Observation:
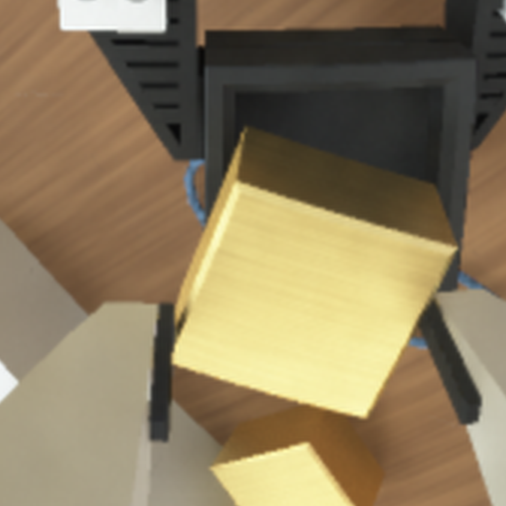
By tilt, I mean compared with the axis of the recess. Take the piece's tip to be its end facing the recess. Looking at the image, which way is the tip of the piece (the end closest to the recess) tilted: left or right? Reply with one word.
right

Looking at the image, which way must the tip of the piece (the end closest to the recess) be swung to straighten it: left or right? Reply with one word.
left

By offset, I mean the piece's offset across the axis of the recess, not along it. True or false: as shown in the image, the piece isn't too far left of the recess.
False

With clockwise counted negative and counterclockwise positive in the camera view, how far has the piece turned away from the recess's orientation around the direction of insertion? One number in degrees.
-19°

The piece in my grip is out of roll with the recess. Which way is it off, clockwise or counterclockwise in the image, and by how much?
Clockwise, by 19°.

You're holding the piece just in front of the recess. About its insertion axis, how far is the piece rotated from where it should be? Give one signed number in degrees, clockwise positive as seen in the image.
+19°

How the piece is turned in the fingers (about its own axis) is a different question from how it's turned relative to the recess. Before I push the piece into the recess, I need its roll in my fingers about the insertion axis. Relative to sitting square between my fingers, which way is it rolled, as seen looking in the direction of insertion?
Clockwise

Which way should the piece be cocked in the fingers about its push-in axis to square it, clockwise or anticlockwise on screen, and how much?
anticlockwise, 19°

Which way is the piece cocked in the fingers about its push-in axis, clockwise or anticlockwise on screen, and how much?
clockwise, 19°

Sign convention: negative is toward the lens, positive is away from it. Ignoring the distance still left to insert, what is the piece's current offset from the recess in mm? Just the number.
5

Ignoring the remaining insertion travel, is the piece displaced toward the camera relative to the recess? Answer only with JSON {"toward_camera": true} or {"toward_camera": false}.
{"toward_camera": false}

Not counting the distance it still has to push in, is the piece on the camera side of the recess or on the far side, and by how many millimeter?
On the far side, 5 mm.

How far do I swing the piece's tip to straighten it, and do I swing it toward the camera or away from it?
2°, toward the camera

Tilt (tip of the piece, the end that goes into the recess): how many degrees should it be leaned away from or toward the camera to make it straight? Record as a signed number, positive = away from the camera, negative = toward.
-2°

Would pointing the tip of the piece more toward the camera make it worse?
No
